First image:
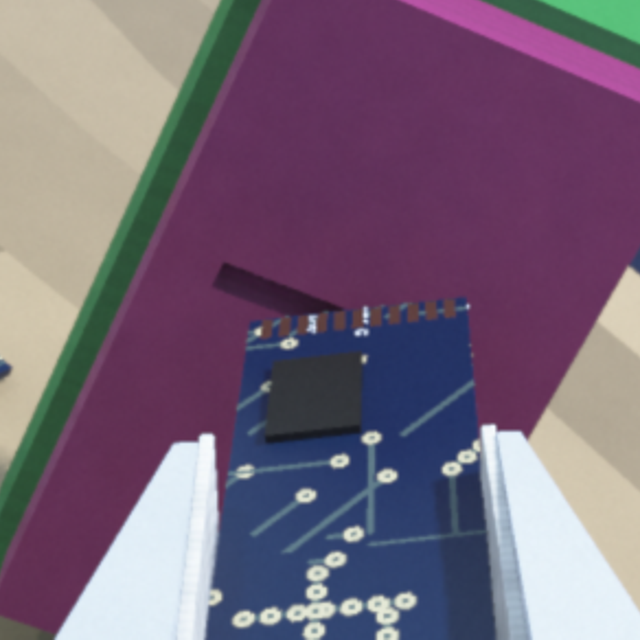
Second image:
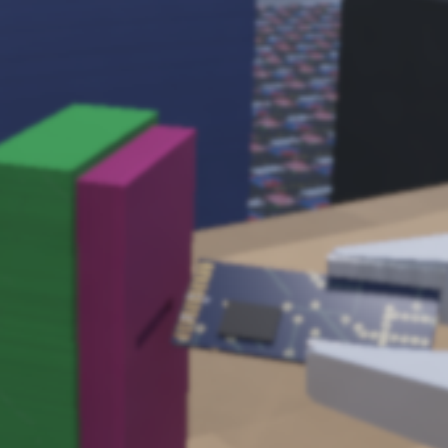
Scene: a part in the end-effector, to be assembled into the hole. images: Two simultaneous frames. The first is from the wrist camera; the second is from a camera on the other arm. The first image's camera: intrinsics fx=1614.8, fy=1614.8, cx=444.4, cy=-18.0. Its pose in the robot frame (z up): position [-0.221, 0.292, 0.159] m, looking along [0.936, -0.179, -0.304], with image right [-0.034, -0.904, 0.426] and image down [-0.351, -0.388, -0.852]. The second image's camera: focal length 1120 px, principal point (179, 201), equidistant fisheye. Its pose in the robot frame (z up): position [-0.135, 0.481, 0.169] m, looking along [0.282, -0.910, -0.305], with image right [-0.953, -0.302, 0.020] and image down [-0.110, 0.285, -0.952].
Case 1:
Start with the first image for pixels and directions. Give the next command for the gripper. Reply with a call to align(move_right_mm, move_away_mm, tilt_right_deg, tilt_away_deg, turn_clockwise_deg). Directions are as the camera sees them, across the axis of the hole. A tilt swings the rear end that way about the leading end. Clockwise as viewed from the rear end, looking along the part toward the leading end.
align(-4.1, 4.4, 0, 0, 32)

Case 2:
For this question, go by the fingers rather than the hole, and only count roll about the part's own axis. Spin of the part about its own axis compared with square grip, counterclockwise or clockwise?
counterclockwise
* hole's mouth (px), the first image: (322, 314)
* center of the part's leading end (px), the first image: (359, 314)
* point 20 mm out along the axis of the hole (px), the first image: (315, 420)
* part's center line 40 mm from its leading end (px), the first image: (351, 564)
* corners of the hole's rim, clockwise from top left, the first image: (223, 261), (432, 341), (418, 366), (210, 287)
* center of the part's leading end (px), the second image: (185, 300)
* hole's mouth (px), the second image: (155, 322)
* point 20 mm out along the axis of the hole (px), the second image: (239, 335)
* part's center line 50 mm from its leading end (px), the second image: (403, 330)
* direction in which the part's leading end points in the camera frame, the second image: [-0.95, -0.11, 0.28]
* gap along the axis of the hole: 6.6 mm
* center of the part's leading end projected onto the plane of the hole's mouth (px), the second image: (158, 297)
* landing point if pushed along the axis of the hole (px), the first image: (359, 282)
